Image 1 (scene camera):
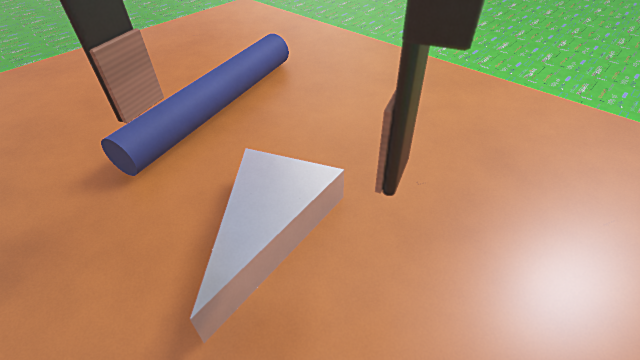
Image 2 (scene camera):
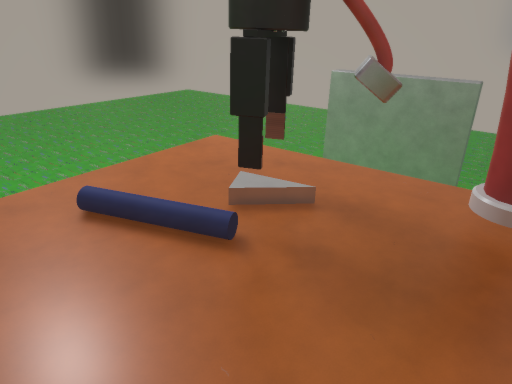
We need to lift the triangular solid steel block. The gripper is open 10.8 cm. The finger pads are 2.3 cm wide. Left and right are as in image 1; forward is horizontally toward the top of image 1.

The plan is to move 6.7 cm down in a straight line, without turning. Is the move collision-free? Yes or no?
No
